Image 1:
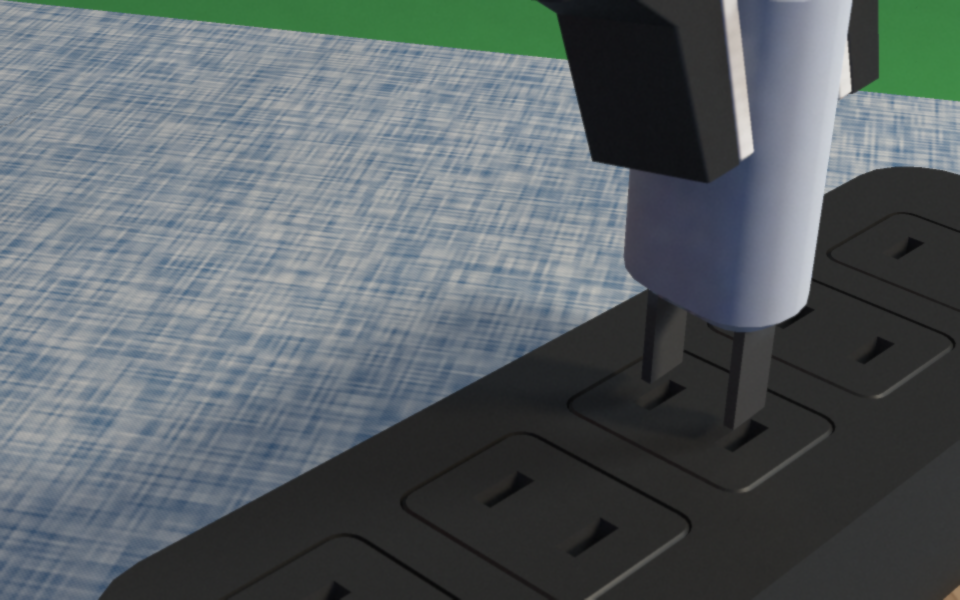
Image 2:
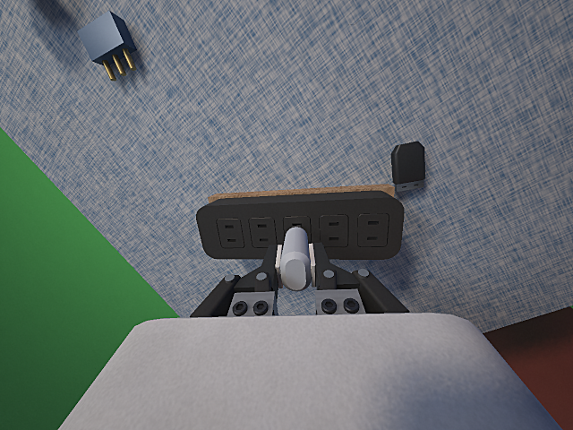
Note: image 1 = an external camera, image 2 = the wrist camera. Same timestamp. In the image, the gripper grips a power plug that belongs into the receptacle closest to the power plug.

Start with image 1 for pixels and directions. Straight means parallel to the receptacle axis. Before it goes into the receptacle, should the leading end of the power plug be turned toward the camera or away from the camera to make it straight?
toward

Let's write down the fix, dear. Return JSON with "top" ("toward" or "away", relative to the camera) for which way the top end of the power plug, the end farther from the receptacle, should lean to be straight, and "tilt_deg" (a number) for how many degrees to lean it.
{"top": "away", "tilt_deg": 6}

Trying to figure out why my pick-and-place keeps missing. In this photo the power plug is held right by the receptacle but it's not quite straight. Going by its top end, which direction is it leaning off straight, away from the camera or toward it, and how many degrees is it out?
Toward the camera, 6°
